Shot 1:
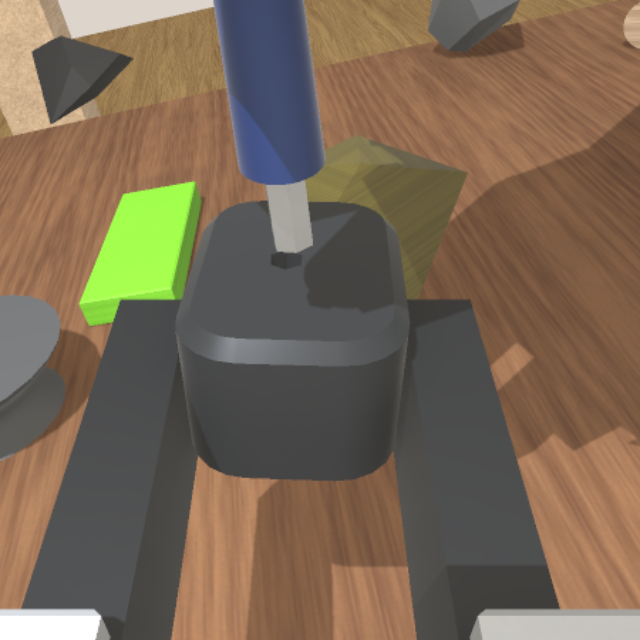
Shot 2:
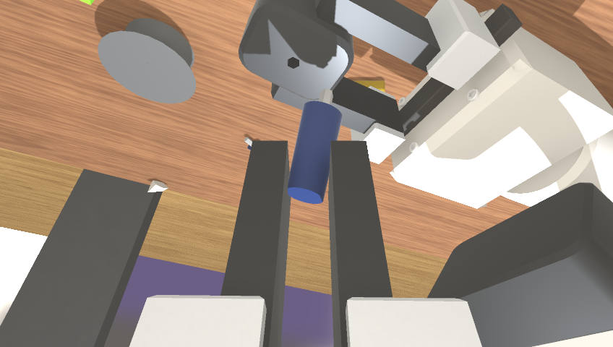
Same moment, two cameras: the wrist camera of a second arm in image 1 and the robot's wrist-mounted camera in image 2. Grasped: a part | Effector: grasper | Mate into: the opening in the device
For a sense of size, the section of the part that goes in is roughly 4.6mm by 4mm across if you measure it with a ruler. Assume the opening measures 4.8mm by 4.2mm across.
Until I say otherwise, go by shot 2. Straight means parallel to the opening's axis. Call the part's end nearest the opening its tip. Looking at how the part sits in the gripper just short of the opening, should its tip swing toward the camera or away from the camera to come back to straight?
Its tip should swing 5° away from the camera.

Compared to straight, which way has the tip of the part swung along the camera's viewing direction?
Toward the camera

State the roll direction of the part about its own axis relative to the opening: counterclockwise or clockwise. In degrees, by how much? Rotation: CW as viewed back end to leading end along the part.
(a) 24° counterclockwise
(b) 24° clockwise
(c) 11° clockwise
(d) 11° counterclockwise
d

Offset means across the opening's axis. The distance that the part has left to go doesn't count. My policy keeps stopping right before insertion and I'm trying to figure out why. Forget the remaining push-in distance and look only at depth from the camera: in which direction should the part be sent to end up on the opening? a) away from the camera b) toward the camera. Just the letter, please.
b

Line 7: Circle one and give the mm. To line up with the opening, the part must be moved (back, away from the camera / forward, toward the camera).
Forward, toward the camera, 4.2 mm

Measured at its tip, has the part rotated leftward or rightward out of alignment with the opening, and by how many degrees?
Rightward, 7°

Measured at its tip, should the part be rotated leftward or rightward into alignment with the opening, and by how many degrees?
Leftward, 7°
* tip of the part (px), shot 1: (293, 244)
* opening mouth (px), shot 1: (286, 259)
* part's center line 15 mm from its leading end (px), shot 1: (273, 103)
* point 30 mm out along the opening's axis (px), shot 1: (282, 16)
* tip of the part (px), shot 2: (327, 93)
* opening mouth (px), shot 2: (293, 62)
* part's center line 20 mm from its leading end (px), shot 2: (317, 136)
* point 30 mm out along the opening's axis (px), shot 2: (285, 119)
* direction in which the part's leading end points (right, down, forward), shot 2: [0.18, -0.80, 0.57]
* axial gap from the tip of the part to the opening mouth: 10.2 mm
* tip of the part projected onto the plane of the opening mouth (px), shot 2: (327, 75)
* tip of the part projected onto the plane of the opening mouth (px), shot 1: (294, 319)

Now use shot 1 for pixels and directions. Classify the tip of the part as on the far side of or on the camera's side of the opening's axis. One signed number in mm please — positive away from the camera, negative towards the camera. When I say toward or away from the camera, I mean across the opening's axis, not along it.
-13.2

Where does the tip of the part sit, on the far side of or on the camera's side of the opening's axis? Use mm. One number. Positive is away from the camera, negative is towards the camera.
-13.2

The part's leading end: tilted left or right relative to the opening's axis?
right
